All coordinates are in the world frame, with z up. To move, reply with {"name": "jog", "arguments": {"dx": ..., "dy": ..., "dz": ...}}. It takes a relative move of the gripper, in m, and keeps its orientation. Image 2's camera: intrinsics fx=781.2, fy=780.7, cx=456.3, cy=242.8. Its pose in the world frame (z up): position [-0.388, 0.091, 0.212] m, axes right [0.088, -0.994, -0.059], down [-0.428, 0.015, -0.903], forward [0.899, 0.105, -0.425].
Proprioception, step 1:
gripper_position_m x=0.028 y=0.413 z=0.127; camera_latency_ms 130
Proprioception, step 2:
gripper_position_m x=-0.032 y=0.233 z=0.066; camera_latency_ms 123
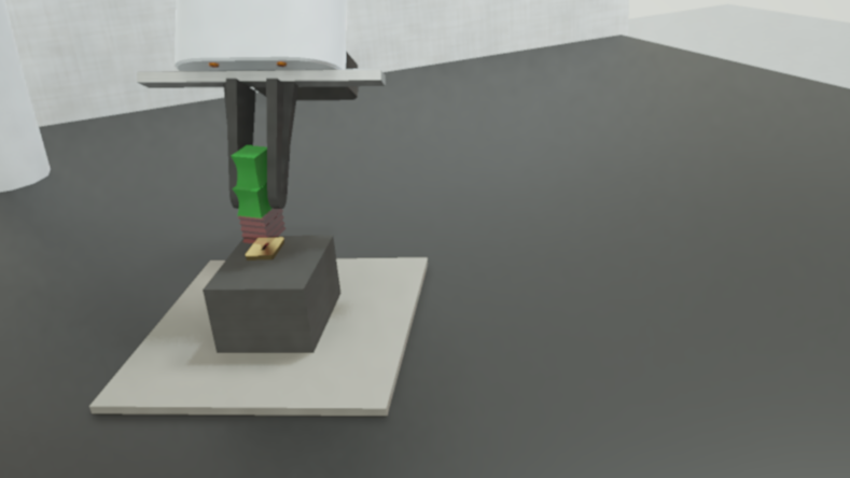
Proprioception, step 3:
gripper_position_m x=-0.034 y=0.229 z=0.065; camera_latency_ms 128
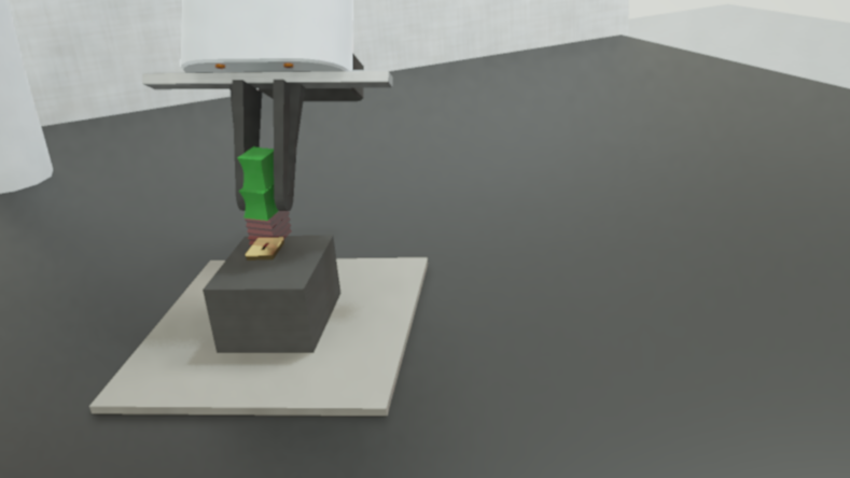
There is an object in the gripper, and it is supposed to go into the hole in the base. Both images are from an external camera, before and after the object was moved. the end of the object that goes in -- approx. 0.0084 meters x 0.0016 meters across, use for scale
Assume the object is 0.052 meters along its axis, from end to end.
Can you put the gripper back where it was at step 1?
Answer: {"name": "jog", "arguments": {"dx": 0.062, "dy": 0.184, "dz": 0.062}}

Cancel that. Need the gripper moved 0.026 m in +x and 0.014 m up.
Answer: {"name": "jog", "arguments": {"dx": 0.026, "dy": 0.000, "dz": 0.014}}
